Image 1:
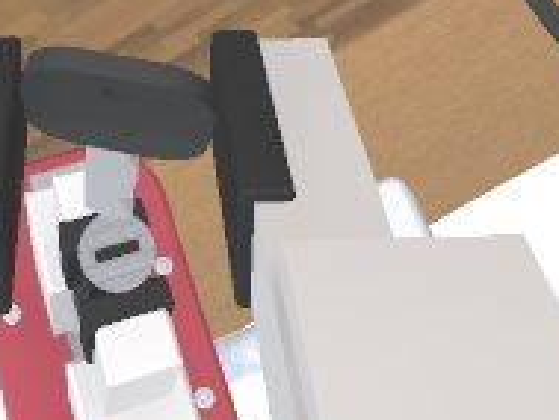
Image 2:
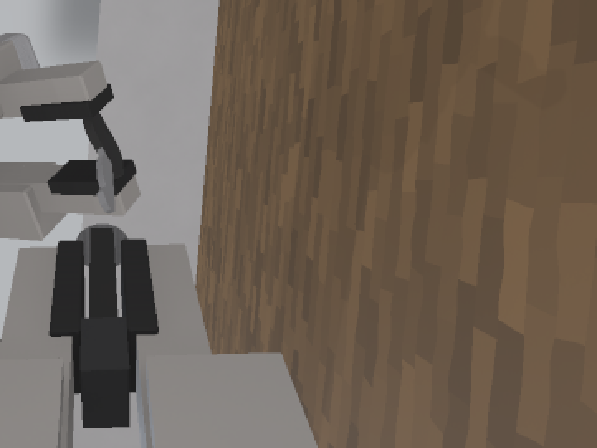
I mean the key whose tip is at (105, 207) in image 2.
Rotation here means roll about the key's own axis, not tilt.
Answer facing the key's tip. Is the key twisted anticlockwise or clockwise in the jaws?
anticlockwise
